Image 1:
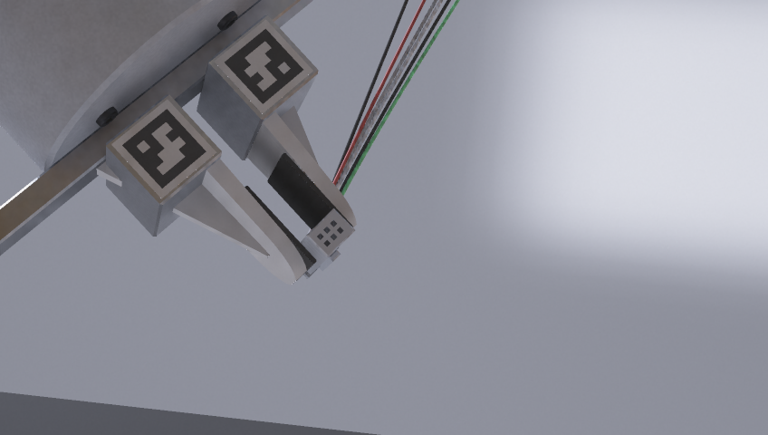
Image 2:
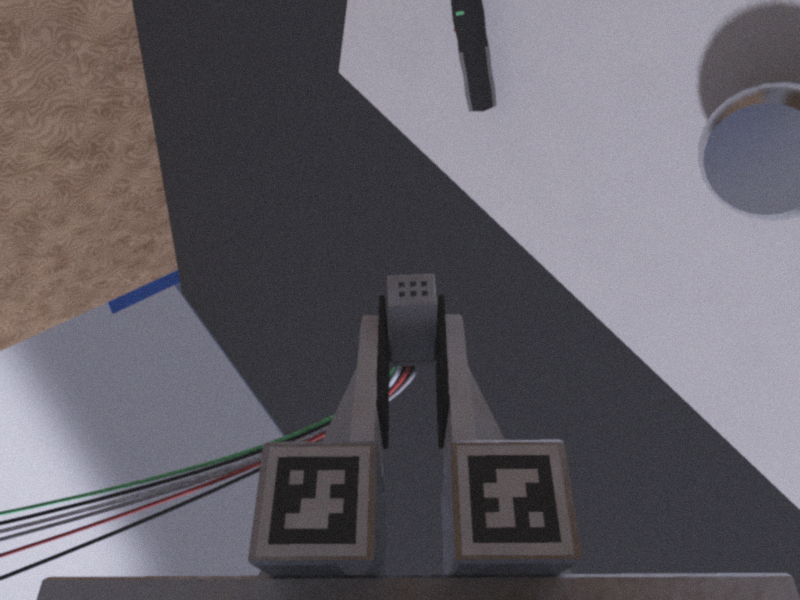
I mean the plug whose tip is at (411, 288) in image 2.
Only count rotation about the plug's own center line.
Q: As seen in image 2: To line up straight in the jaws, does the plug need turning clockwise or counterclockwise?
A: Clockwise
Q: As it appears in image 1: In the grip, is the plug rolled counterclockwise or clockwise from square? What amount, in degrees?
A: Counterclockwise, 2.2 degrees
